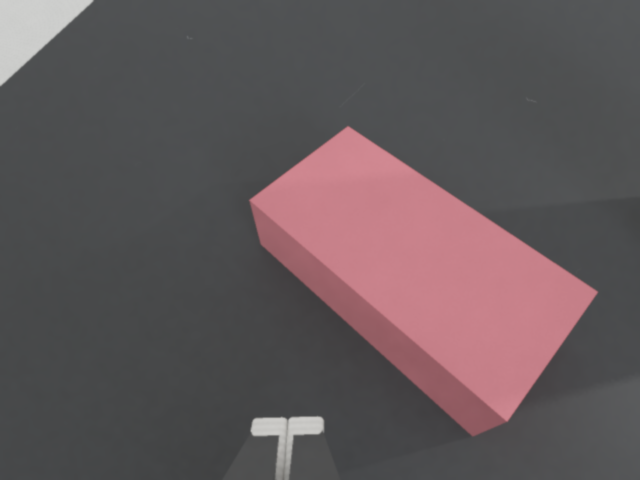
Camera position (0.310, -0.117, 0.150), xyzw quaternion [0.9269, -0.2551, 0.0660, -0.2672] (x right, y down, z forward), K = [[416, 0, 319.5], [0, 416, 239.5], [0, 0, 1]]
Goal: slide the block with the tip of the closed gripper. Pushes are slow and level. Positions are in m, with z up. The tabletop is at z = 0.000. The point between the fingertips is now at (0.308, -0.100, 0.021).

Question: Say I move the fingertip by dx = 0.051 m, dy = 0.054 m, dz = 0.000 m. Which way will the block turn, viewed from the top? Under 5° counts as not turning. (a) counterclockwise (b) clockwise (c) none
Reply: b

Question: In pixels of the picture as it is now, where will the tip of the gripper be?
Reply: (341, 226)
